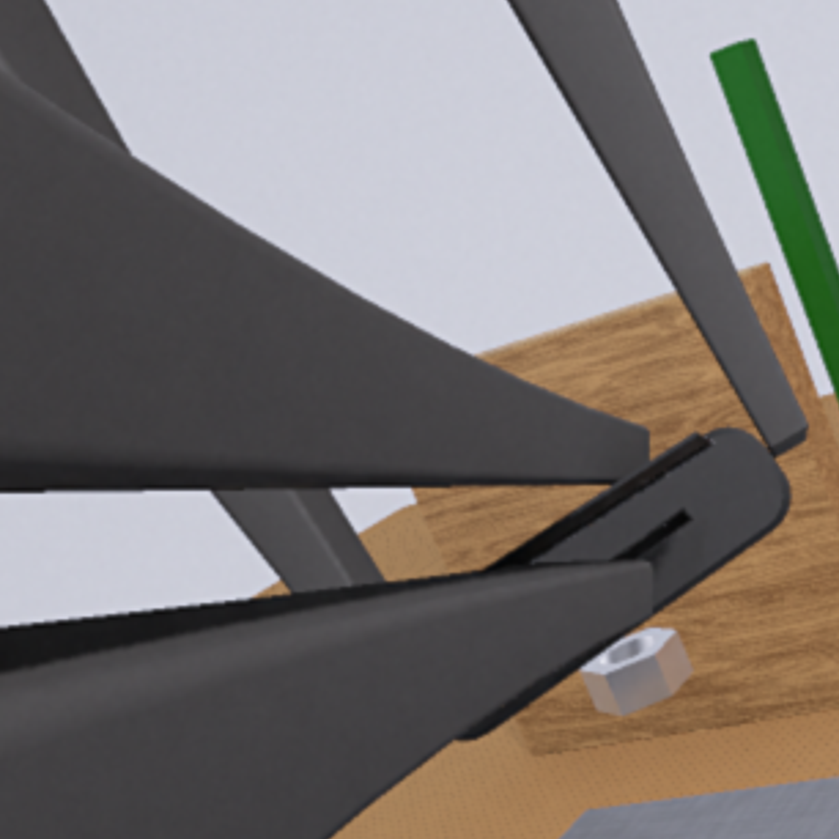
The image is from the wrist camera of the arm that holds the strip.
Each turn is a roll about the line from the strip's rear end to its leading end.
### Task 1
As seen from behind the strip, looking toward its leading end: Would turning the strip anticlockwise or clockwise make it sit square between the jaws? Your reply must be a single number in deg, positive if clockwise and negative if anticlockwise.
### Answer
+32
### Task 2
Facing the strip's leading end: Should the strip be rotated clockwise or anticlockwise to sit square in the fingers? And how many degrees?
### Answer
anticlockwise, 32°
